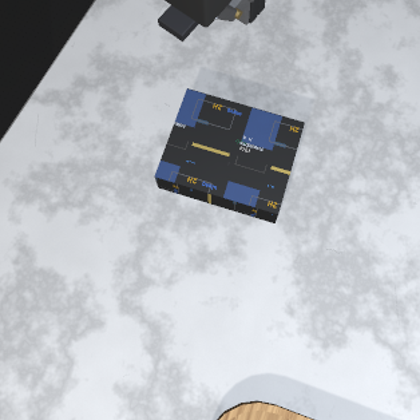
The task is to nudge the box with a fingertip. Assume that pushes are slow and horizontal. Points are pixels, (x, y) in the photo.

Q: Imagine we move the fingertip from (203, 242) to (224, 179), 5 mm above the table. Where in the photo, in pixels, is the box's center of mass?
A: (230, 155)

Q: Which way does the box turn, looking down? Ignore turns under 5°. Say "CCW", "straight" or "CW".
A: straight
